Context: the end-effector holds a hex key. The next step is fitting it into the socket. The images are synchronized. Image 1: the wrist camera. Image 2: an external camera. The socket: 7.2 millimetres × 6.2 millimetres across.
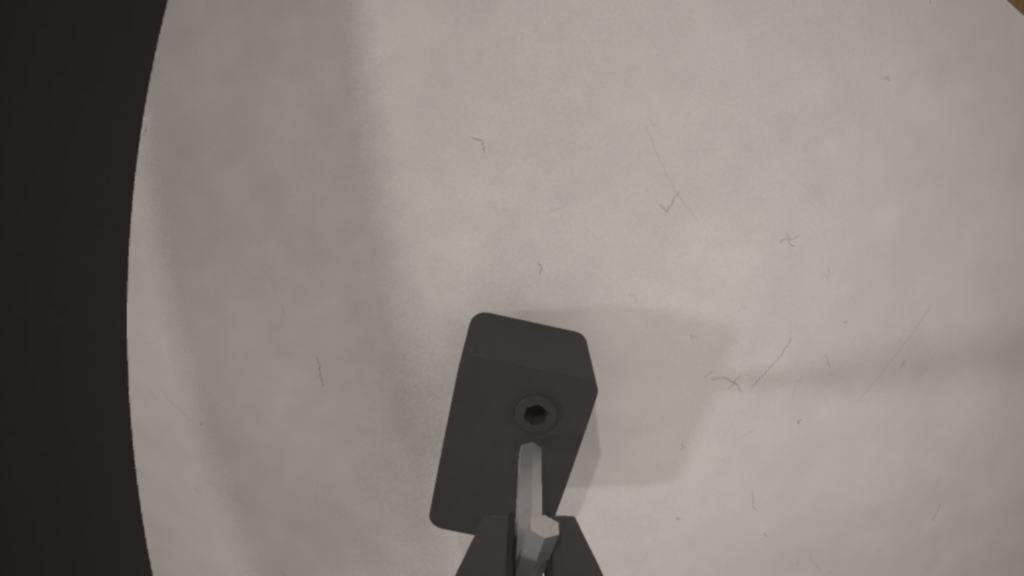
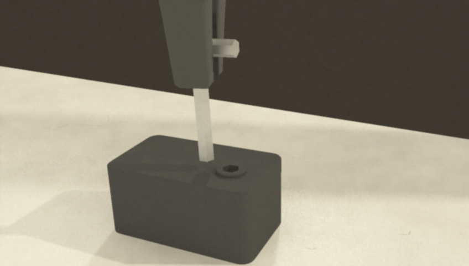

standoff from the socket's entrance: 2.6 mm
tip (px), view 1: (530, 450)

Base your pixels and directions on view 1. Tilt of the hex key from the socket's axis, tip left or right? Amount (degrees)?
1° right
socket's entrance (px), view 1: (535, 415)
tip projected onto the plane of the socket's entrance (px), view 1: (530, 445)
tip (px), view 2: (206, 159)

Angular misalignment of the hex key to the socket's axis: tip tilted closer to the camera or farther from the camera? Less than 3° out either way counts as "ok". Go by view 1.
ok
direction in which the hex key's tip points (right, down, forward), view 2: [0.06, 0.94, 0.34]

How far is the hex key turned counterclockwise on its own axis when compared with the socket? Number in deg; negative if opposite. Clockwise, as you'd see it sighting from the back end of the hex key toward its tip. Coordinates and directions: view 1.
1

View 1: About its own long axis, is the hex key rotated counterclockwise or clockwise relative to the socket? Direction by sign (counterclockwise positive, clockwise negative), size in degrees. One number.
1

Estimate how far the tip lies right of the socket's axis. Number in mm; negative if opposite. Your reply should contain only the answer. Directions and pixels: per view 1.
-1.7

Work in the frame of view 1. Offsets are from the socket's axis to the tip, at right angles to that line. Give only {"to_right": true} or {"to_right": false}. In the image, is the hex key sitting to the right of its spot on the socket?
{"to_right": false}
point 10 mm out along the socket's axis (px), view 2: (230, 145)

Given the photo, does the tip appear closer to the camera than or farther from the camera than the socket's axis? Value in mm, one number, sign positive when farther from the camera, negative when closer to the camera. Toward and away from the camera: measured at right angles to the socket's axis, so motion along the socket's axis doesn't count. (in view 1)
10.0

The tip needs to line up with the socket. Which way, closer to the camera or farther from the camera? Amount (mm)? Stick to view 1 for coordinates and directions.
10.0 mm closer
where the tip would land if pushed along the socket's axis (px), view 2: (207, 165)
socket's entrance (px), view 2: (230, 168)
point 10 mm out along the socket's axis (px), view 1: (536, 435)
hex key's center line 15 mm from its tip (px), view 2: (203, 123)
